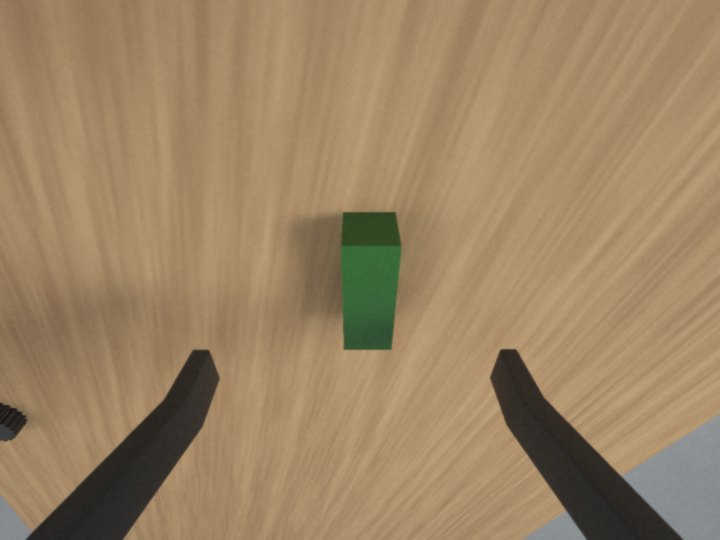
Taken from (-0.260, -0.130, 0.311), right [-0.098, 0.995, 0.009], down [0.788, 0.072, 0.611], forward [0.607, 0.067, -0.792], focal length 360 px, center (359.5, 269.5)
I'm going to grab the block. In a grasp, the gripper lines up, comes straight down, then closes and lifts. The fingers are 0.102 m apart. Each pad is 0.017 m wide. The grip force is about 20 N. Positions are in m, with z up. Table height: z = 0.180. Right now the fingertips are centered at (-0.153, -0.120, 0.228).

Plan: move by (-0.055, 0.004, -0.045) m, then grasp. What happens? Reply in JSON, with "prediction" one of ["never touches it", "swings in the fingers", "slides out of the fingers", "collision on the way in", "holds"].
{"prediction": "never touches it"}

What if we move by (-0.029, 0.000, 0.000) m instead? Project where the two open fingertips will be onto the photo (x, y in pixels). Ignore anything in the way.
(201, 306) and (524, 306)

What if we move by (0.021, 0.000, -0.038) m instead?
(245, 328) and (456, 327)
